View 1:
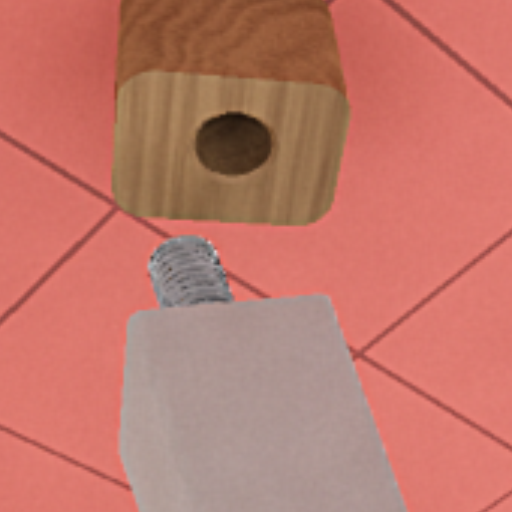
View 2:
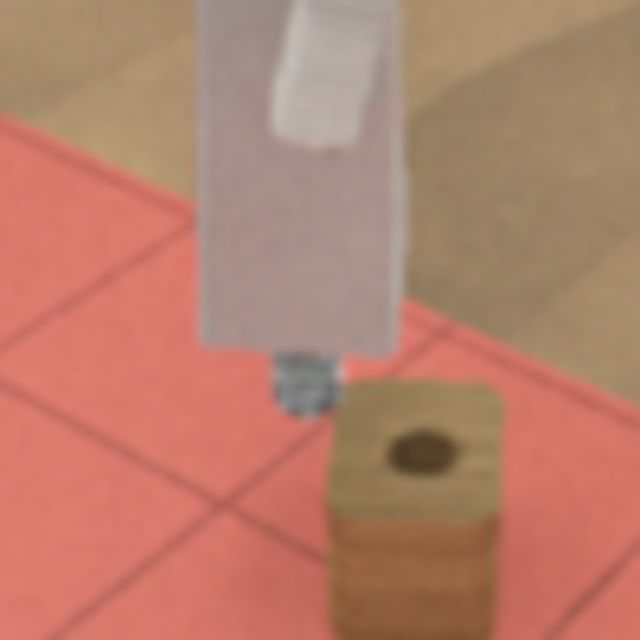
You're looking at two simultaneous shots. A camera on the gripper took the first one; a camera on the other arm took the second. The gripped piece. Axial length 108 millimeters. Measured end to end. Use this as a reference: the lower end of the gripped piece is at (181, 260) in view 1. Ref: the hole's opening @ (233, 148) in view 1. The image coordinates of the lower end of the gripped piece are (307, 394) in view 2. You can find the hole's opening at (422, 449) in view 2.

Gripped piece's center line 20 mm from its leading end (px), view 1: (216, 358)
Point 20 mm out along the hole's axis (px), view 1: (241, 244)
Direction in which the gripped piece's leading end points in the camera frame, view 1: [-0.32, -0.64, 0.70]
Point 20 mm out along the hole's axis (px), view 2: (424, 334)
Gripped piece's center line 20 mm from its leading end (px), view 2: (305, 297)
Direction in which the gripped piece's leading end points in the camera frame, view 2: [-0.07, 0.64, 0.76]
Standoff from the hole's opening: 4.6 mm
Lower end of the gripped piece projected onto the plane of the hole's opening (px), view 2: (308, 419)
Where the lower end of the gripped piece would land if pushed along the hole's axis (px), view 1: (181, 239)
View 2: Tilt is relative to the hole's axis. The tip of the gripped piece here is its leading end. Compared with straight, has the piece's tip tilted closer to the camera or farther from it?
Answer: Farther from the camera.
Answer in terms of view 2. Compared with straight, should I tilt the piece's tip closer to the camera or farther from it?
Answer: Closer to the camera.
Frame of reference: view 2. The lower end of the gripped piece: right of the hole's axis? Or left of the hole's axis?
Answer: Left
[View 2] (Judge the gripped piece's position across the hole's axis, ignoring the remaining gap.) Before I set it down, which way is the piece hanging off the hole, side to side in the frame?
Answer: Left
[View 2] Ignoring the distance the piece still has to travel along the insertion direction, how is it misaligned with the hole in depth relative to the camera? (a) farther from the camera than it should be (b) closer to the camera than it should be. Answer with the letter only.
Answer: a
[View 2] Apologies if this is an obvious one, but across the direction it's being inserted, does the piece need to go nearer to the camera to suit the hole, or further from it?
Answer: nearer
